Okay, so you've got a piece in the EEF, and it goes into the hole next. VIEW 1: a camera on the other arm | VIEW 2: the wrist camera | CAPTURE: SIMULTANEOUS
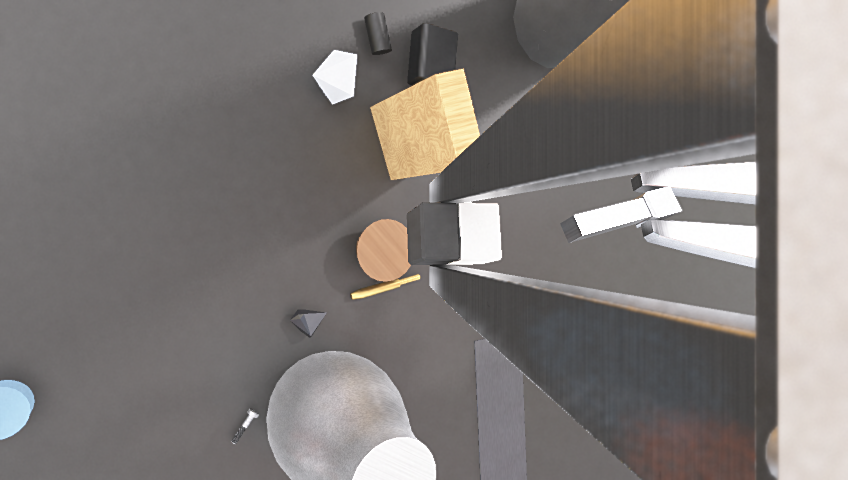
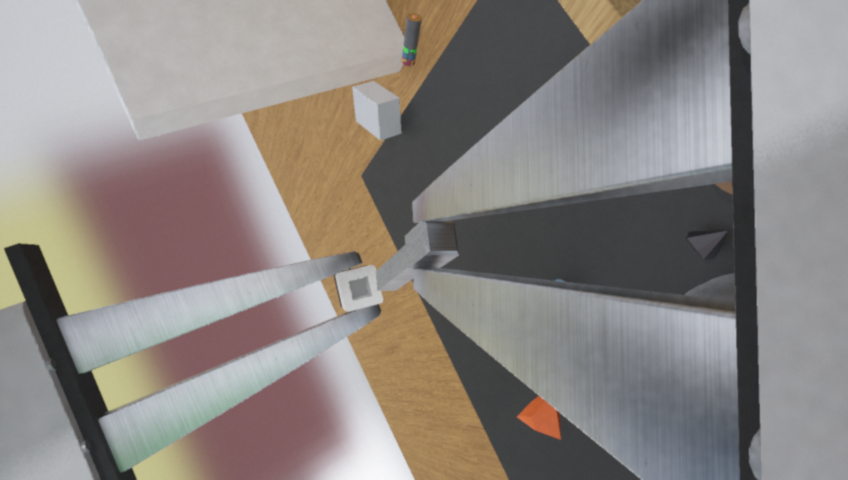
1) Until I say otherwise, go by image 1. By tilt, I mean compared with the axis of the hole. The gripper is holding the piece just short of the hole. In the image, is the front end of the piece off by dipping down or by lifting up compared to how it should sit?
down
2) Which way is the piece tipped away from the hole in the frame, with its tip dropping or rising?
dropping
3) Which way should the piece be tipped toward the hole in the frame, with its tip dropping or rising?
rising
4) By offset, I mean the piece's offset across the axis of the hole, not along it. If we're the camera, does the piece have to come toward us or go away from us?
toward us
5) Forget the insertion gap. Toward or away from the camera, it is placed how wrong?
Too far away from the camera
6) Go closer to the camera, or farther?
Closer.
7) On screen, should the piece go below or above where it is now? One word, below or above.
below
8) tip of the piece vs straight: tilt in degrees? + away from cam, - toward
-13°
